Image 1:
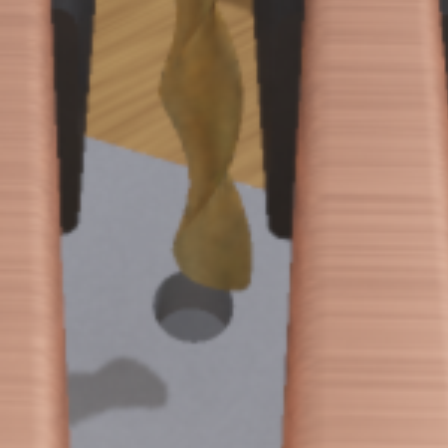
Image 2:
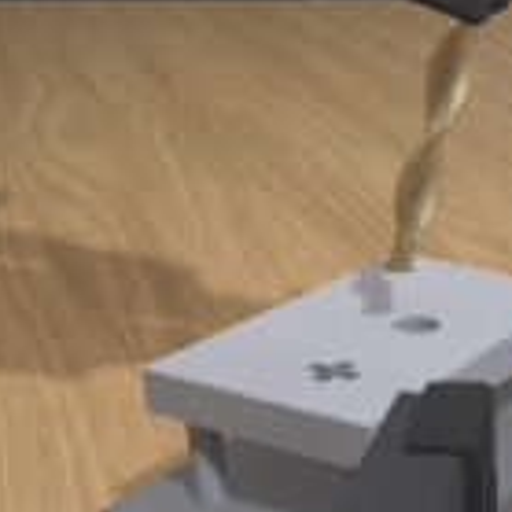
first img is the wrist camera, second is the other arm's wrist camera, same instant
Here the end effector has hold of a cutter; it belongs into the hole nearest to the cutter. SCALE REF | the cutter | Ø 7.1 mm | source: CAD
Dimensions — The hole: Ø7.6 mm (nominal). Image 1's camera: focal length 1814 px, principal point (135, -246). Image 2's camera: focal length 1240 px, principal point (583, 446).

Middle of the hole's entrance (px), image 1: (193, 305)
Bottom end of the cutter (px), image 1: (213, 274)
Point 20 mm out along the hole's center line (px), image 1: (198, 185)
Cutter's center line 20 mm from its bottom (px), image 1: (201, 97)
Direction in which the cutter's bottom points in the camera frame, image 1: [0.07, 0.88, 0.47]
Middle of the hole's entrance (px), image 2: (417, 324)
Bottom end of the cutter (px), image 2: (398, 268)
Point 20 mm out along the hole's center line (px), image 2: (415, 201)
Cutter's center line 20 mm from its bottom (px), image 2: (431, 144)
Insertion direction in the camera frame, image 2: [-0.05, 0.90, 0.44]
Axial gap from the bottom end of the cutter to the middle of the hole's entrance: 9.6 mm
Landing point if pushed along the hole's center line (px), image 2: (399, 327)
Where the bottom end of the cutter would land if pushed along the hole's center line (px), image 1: (210, 329)
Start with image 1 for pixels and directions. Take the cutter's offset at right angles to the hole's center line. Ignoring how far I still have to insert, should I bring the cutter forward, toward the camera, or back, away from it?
I should bring it back.
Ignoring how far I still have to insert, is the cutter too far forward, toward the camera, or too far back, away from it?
It's too far forward.
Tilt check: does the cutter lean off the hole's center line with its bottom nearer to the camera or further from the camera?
Nearer
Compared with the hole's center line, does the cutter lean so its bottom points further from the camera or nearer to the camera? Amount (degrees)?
15 degrees nearer
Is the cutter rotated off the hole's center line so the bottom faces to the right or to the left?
Right
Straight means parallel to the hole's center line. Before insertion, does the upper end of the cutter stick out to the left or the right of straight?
left
